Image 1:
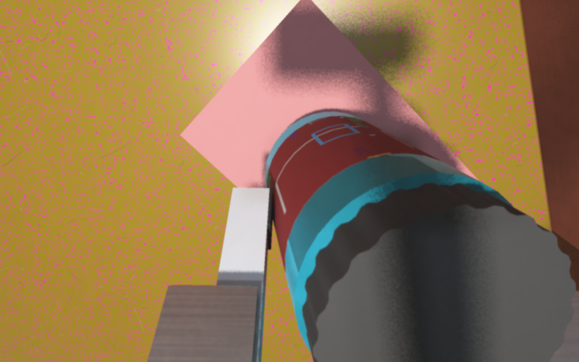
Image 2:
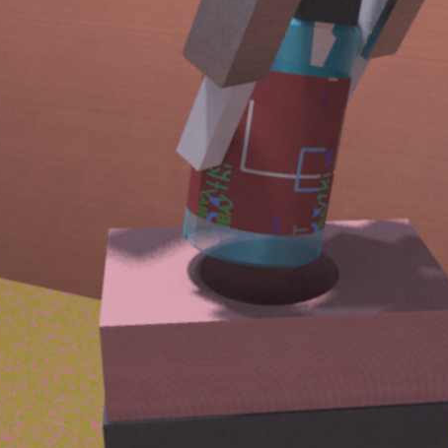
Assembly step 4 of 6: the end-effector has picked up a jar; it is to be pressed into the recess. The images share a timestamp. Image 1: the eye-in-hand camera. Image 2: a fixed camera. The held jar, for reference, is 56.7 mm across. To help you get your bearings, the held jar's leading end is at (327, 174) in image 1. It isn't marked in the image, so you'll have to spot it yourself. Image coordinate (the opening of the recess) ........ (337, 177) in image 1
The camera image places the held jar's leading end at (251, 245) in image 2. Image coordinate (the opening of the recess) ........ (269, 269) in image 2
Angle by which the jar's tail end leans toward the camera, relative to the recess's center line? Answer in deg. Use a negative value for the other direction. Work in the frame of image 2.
-9
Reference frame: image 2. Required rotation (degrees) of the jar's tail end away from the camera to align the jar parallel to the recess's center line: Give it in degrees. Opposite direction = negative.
-9
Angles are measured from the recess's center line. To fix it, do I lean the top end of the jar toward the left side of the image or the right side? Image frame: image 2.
Left side
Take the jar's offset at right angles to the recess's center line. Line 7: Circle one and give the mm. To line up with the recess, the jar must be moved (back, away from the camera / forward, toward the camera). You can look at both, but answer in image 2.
Back, away from the camera, 1.2 mm
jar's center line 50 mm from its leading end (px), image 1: (361, 219)
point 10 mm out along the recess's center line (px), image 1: (338, 184)
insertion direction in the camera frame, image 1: [0.06, -0.31, 0.95]
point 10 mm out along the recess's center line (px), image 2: (269, 248)
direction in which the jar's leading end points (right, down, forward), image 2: [-0.15, 0.94, 0.30]
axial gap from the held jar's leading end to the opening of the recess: 11.9 mm
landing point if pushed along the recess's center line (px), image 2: (250, 270)
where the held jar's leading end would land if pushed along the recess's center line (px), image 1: (326, 167)
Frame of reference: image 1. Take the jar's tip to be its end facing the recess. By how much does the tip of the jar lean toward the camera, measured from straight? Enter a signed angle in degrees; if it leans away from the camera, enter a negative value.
2°
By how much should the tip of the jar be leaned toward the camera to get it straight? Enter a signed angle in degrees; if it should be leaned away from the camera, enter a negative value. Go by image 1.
-2°
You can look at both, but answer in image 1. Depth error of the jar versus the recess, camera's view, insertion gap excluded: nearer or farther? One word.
nearer
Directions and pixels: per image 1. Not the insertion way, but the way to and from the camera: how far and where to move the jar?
6.2 mm farther from the camera
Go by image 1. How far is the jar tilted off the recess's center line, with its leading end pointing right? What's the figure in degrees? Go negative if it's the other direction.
-11
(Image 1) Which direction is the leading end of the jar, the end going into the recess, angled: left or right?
left
